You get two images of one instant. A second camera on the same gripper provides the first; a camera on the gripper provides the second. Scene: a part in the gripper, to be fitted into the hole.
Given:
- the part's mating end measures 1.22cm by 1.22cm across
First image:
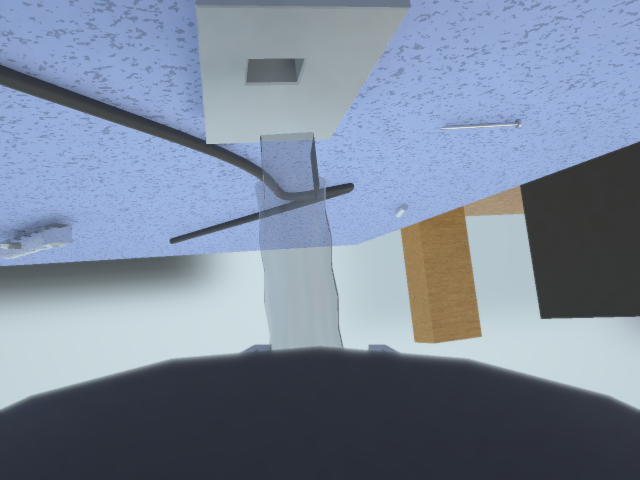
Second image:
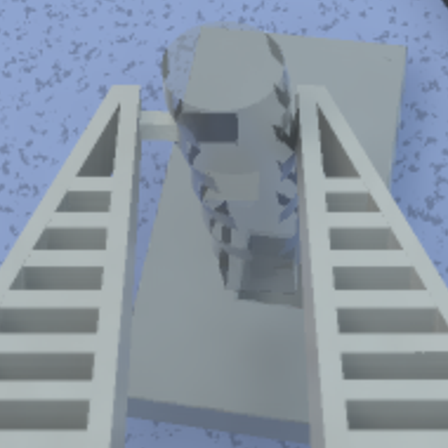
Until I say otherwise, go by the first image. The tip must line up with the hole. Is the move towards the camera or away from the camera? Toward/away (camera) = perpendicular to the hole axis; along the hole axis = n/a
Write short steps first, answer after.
The first image: tip at [286, 144], hole at [274, 72]
The second image: tip at [264, 259], hole at [279, 269]
Let g be the gap along the axis, d the offset away from the first image's camera, and s the offset to the right in the first image
s ≈ 1.1 mm
In the first image it looks 16.3 mm out along the axis: 0.9 g + 0.43 d = 16.3
In the second image it looks 2.0 mm out along the axis: 0.43 g + 0.89 d + 0.13 s = 2.0
Solving: g = 22.3 mm, d = -8.7 mm
Answer: Away
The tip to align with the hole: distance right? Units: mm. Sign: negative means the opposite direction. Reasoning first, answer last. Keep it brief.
Tip at [286, 144], hole at [274, 72]
Gap along the axis ≈ 22.0 mm
Pushed straight in, it lands at [277, 56]
Its miss has a component of 4.5 px right
Scale that way ≈ 4.0 px/mm
Offset = 4.5 / 4.0 = 1.1 mm
Answer: -1.1
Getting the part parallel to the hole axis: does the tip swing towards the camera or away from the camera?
Towards
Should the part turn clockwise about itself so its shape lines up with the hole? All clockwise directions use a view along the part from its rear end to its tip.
Yes
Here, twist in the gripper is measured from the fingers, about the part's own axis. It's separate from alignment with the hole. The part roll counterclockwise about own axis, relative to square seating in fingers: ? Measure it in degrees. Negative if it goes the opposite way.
-5
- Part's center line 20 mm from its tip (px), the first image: [294, 225]
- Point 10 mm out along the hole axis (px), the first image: [278, 109]
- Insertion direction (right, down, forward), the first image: [-0.10, -0.99, 0.13]
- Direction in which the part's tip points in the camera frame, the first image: [-0.11, -0.97, 0.23]
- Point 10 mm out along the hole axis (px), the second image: [275, 246]
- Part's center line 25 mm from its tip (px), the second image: [252, 205]
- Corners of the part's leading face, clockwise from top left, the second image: [234, 226], [299, 229], [295, 292], [228, 289]
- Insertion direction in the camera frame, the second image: [0.09, 0.53, 0.84]
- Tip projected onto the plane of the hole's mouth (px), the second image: [272, 309]
